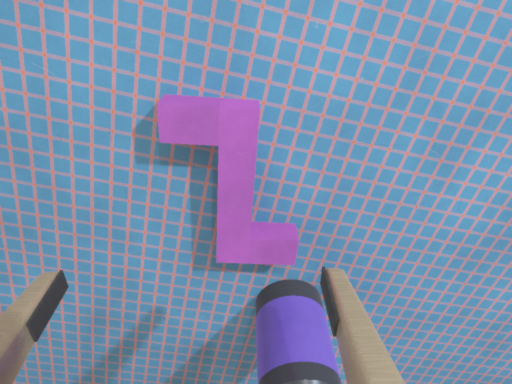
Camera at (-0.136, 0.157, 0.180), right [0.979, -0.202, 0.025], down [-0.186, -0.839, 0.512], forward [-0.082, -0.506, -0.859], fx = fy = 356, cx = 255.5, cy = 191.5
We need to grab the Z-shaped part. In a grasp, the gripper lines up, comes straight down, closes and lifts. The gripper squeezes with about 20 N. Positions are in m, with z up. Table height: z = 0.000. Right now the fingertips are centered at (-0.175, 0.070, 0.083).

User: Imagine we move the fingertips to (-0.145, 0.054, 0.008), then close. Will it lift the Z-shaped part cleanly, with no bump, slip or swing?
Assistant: Yes
